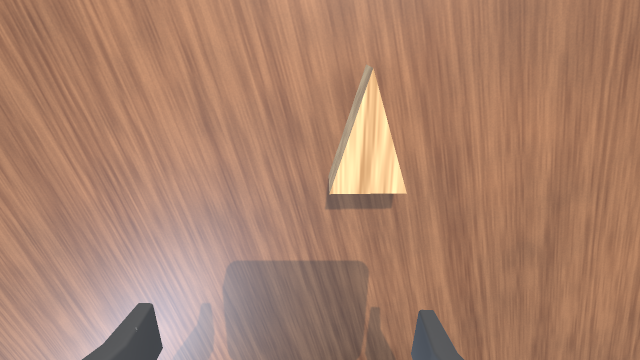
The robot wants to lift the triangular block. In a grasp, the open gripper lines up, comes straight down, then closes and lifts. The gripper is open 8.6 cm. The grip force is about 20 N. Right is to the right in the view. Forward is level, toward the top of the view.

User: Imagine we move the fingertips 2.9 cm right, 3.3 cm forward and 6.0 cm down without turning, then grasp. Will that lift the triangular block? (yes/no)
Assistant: yes

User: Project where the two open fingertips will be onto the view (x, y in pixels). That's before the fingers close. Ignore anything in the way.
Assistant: [267, 171] and [452, 175]

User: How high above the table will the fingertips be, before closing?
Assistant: 0.7 cm

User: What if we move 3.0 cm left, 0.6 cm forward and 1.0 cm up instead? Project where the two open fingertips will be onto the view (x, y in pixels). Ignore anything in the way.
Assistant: [38, 340] and [324, 347]

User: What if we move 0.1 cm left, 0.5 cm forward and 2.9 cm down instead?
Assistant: [186, 261] and [395, 266]

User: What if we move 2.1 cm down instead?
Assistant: [182, 283] and [401, 288]
